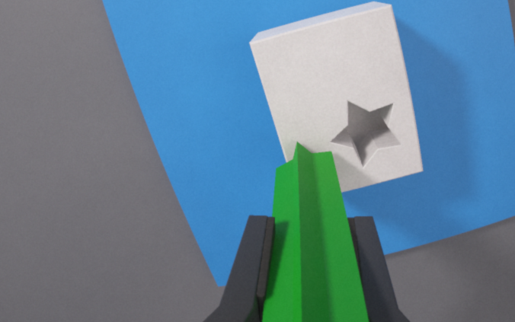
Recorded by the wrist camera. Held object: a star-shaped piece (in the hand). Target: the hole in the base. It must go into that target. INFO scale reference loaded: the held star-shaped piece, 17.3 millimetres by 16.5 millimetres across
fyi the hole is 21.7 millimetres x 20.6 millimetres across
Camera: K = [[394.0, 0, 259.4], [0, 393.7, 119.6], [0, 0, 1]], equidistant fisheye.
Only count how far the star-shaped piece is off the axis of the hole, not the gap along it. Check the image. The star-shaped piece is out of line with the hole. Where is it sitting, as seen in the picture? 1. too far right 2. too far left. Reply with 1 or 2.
2
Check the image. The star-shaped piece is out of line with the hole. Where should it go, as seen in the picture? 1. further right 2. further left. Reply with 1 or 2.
1
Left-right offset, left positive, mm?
20.0 mm
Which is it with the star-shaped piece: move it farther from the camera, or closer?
Move it closer to the camera, 5.9 mm.
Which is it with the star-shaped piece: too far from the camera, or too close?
Too far from the camera, 5.9 mm.
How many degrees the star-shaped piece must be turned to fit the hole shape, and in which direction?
15° counterclockwise
